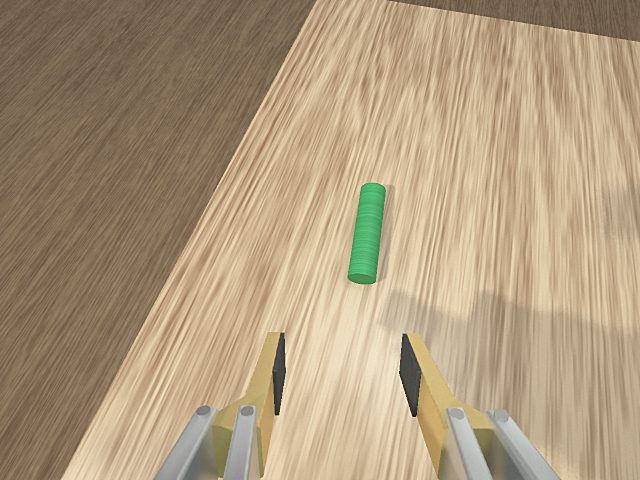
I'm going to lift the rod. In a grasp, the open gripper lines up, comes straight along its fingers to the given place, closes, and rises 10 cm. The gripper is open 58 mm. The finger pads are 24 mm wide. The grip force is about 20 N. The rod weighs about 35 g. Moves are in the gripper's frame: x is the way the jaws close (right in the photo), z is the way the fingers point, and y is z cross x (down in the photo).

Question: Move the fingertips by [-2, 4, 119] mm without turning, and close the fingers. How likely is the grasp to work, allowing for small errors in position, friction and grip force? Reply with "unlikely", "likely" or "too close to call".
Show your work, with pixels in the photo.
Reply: Open fingertips: [298, 268] and [367, 269]
Their height above the table: 12 mm
Way in: a finger hits the rod at [370, 276].
Answer: unlikely
